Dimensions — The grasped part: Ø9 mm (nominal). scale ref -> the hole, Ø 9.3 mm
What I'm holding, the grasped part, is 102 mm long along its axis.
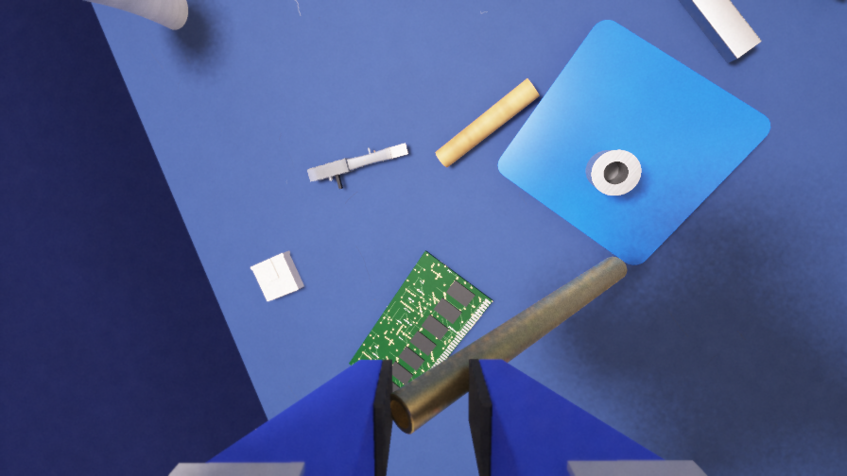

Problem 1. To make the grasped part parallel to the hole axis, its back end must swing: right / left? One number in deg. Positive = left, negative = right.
-31
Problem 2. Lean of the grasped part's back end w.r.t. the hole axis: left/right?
Left
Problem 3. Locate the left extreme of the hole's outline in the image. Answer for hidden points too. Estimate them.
[603, 172]
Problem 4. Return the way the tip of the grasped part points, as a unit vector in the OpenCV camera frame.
[0.75, -0.25, 0.62]
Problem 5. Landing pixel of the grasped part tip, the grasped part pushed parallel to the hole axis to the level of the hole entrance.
[606, 253]
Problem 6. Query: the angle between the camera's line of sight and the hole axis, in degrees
9
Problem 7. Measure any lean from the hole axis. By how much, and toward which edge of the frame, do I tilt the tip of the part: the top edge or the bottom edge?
7° toward the bottom edge
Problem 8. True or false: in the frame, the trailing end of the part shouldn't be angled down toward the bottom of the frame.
True
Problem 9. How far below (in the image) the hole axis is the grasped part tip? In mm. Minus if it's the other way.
33.9
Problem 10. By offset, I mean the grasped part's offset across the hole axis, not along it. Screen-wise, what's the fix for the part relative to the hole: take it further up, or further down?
Take it further up on the screen.
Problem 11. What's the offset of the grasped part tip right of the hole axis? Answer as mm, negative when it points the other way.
-0.2
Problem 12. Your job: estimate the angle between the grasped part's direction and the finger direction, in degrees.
50
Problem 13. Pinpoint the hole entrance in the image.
[615, 173]
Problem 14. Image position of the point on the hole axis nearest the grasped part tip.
[625, 176]
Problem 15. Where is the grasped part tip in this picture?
[614, 268]
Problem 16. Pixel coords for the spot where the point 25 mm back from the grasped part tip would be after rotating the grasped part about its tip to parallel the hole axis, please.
[626, 290]
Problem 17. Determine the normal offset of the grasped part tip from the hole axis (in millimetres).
33.9
